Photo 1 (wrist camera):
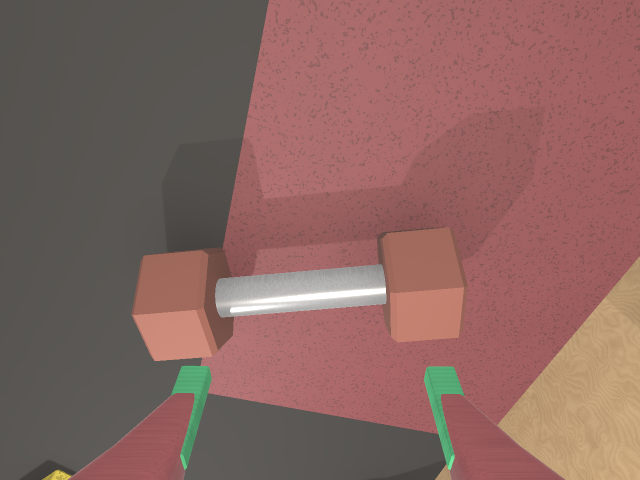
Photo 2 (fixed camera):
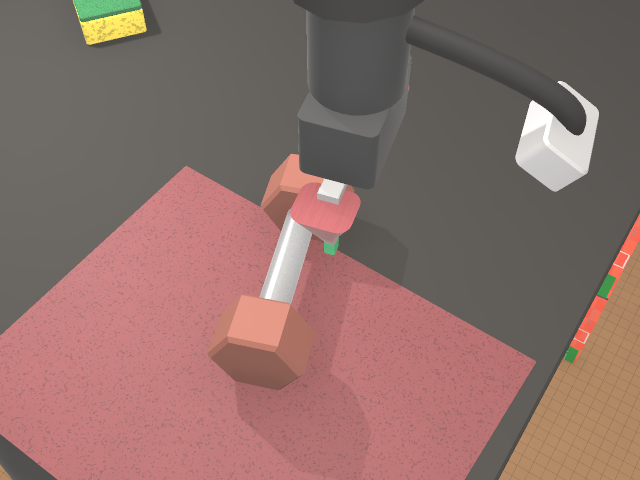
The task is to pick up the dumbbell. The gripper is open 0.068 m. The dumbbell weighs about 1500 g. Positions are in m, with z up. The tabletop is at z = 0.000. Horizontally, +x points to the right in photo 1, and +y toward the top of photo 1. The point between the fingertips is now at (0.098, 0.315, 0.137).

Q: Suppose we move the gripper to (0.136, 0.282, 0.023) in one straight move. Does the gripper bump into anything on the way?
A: Yes.

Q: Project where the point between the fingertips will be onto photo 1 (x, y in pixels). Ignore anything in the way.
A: (381, 258)
